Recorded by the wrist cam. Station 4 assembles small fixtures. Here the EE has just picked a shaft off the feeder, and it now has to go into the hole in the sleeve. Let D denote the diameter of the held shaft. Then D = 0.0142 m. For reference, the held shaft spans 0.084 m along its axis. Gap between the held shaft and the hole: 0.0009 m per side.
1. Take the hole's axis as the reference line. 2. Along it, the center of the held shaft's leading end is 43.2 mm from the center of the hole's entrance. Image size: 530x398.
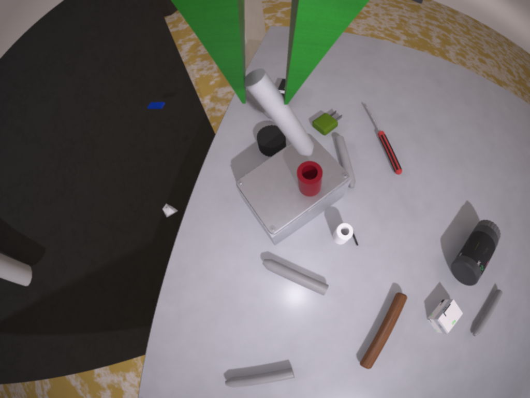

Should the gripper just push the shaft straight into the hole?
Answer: No. Swing the shaft's rear end 19 degrees right, pivoting on its tip. Move the shaft 3.4 mm away from the camera. Then guide it straight in.
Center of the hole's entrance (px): (309, 172)
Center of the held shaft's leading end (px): (308, 152)
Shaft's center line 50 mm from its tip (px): (281, 114)
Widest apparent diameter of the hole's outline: 16 px
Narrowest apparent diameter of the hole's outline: 14 px
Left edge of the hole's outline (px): (301, 172)
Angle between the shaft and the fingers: 31 degrees
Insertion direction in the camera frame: [0.18, 0.33, 0.93]
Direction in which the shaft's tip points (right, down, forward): [0.49, 0.34, 0.80]
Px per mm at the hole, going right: 1.0
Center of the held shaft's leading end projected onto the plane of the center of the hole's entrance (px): (309, 175)
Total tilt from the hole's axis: 19 degrees
